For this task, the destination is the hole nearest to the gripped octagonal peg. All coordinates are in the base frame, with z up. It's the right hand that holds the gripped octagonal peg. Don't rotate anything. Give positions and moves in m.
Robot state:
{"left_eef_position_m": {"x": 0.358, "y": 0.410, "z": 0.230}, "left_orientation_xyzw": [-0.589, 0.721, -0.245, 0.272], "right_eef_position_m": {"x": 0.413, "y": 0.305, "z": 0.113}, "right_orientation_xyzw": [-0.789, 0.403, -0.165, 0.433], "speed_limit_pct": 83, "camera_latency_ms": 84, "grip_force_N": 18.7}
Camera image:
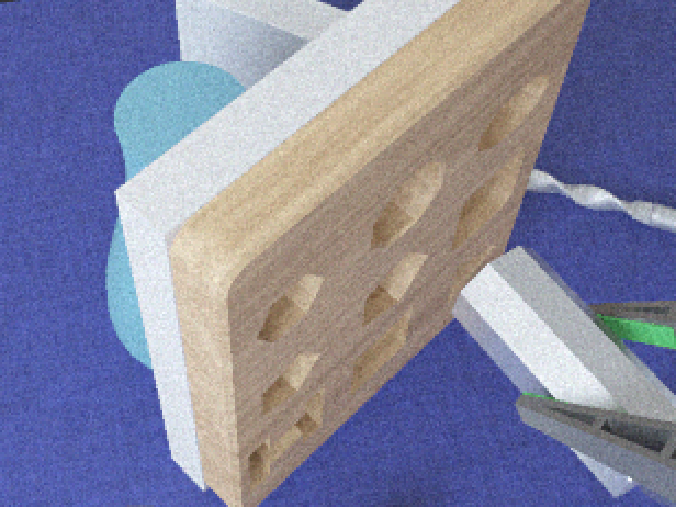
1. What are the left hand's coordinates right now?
{"x": 0.358, "y": 0.410, "z": 0.230}
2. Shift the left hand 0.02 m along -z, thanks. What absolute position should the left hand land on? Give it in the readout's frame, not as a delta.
{"x": 0.358, "y": 0.410, "z": 0.210}
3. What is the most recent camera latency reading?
84 ms
